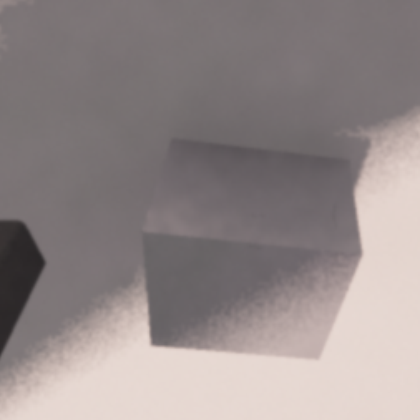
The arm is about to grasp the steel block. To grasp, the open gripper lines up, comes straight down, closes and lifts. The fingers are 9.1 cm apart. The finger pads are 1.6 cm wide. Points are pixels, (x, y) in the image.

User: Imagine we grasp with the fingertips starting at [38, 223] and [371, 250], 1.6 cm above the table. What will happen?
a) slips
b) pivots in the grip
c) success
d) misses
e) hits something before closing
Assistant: c
